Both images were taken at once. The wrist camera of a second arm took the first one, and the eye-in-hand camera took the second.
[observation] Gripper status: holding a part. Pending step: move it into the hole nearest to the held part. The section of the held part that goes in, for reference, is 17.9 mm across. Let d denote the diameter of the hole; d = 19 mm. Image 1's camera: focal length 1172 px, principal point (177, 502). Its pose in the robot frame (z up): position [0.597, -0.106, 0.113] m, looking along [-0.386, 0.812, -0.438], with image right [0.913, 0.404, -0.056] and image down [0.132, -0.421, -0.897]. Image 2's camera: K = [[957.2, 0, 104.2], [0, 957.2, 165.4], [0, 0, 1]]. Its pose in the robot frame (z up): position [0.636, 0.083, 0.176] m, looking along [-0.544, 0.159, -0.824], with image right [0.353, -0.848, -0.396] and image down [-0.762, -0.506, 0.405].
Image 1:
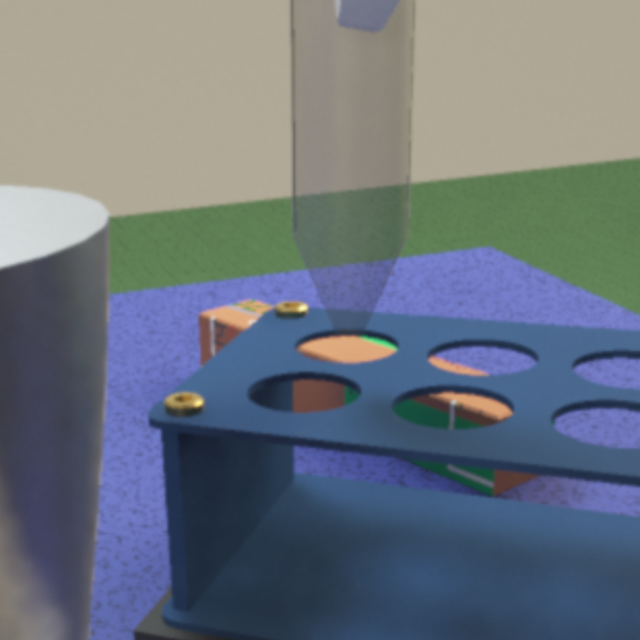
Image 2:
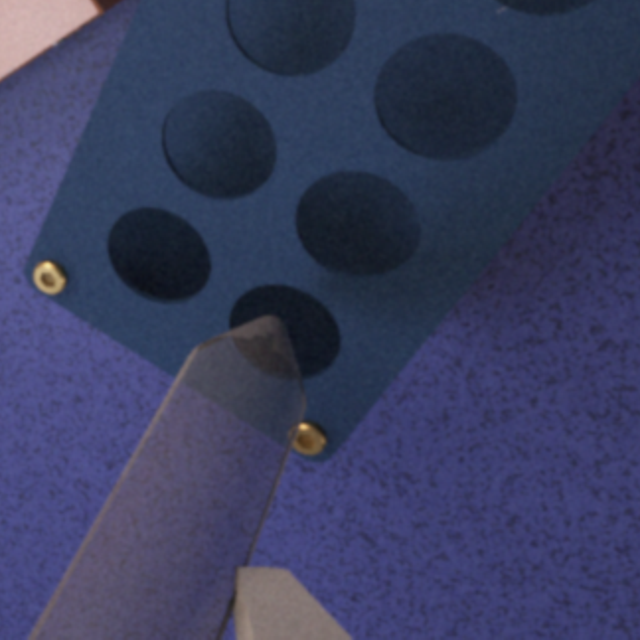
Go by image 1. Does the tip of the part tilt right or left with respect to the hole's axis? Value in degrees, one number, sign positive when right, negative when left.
0.0
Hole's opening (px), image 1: (303, 391)
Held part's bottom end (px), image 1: (349, 332)
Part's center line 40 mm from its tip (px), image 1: (351, 71)
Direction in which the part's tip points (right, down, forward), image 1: [0.06, 0.90, 0.44]
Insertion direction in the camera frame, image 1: [0.06, 0.90, 0.44]
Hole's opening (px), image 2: (283, 333)
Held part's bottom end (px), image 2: (272, 327)
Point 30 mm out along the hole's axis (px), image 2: (232, 449)
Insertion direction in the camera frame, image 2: [0.40, -0.40, 0.82]
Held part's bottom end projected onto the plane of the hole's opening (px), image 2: (287, 295)
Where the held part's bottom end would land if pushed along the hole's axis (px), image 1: (349, 389)
